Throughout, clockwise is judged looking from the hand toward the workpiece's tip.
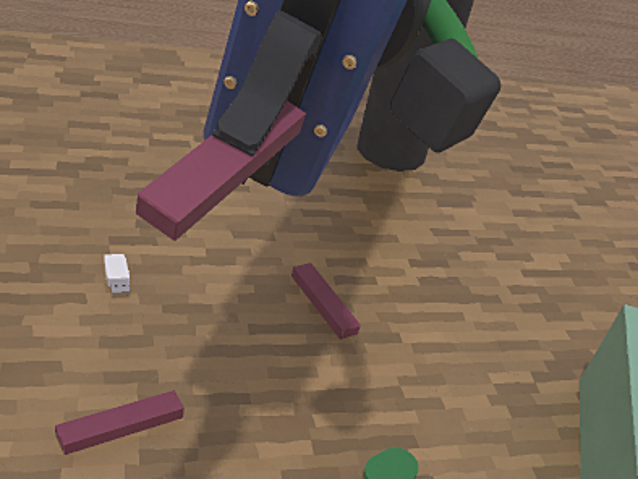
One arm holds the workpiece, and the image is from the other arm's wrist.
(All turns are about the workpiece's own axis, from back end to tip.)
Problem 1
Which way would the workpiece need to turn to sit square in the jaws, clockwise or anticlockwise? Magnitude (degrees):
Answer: Anticlockwise, 2 degrees
